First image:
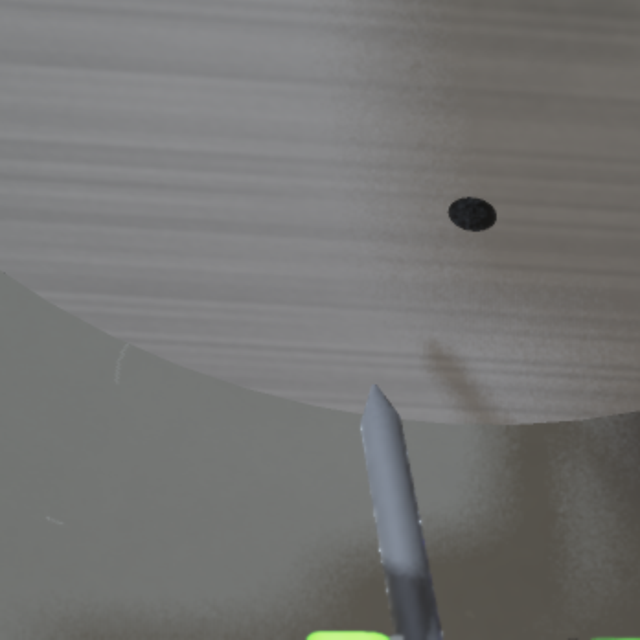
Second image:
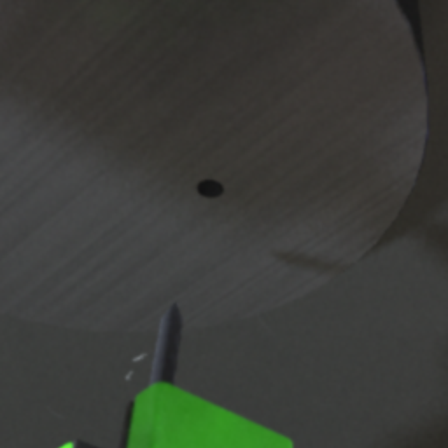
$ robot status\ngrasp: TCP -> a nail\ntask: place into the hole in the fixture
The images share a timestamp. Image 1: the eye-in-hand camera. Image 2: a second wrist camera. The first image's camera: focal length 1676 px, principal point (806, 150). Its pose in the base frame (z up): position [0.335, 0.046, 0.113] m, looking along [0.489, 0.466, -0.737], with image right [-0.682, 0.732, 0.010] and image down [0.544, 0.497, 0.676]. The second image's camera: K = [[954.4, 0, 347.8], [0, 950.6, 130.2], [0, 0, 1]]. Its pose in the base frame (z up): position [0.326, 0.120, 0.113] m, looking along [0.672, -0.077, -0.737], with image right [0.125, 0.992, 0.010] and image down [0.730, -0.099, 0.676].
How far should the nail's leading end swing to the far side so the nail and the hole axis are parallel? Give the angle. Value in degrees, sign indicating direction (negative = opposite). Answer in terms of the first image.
-15

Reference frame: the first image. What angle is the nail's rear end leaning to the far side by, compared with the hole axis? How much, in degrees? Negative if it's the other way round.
-15

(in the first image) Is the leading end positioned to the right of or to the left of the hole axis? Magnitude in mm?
left, 4 mm

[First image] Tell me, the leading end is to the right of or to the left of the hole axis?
left

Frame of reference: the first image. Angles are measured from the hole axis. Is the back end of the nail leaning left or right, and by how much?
Right, 14°

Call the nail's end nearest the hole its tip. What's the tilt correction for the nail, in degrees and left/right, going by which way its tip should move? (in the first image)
14° right
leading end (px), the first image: (374, 386)
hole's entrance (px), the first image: (472, 214)
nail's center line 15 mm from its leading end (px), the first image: (400, 536)
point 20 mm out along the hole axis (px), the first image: (432, 420)
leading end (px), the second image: (175, 303)
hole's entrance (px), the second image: (210, 188)
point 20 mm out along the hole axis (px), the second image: (194, 305)
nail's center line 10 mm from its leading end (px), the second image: (167, 349)
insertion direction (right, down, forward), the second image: [-0.01, -0.68, 0.74]
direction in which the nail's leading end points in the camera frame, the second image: [-0.08, -0.38, 0.92]
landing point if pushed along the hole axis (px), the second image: (190, 204)
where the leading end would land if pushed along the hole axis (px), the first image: (414, 211)

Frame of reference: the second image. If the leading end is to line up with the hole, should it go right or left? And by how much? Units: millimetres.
right, 2 mm

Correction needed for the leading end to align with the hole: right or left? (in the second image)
right
